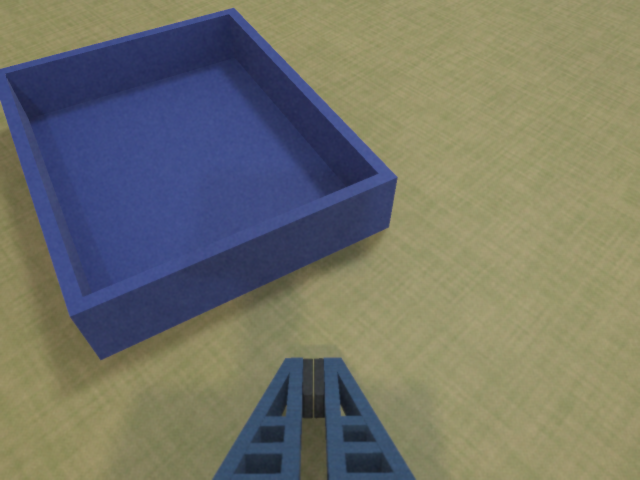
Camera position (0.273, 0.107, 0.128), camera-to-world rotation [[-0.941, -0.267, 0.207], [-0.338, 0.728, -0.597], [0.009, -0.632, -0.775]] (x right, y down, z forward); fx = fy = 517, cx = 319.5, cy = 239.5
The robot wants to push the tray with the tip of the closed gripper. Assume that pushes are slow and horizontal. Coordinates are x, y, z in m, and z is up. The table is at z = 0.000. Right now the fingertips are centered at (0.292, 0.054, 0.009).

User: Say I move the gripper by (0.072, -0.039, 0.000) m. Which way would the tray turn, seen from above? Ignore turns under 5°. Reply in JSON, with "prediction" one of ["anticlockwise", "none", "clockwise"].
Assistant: {"prediction": "clockwise"}
